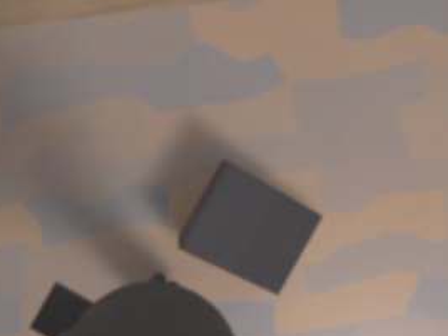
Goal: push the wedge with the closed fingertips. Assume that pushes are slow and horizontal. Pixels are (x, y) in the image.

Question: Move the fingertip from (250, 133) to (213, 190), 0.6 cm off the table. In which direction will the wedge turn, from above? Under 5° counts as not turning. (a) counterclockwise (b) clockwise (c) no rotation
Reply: a
